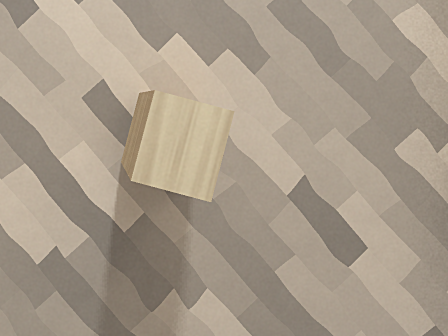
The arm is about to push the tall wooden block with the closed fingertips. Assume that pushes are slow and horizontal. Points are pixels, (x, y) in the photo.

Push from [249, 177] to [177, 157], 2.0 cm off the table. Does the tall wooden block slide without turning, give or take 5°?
No.
